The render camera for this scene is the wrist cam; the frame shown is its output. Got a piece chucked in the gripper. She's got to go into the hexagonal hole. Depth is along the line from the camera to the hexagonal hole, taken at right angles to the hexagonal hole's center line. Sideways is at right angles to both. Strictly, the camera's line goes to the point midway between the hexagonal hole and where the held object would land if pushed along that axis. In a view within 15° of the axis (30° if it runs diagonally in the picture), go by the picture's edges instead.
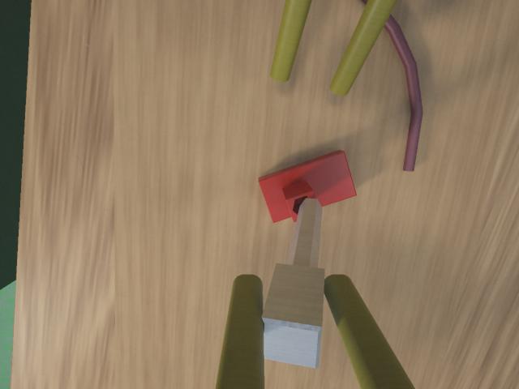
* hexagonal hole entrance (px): [303, 206]
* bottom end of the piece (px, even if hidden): [311, 206]
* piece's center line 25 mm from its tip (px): [307, 231]
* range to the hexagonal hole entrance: 17.4 cm
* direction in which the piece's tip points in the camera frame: [0.22, -0.42, 0.88]
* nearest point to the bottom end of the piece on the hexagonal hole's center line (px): [304, 208]
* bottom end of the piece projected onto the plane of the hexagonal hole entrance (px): [309, 205]
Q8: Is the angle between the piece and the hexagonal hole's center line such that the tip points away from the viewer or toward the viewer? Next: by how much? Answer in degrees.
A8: 5° toward
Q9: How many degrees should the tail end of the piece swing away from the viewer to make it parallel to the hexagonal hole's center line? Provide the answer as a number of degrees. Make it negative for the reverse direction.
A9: -5
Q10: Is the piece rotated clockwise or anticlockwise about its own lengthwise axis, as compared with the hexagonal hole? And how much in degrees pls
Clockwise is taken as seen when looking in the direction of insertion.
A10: 19° clockwise
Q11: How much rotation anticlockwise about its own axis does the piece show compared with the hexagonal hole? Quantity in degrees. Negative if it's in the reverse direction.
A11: -19
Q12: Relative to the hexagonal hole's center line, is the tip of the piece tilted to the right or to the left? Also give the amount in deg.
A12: 17° right
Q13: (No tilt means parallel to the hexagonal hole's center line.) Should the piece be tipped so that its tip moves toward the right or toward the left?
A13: Its tip should move toward the left.
